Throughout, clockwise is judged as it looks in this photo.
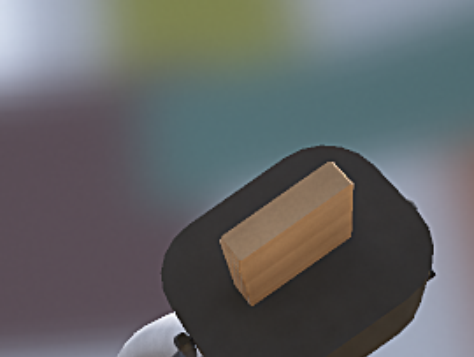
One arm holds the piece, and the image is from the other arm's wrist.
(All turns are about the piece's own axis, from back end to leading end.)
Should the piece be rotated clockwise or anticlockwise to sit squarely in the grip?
clockwise
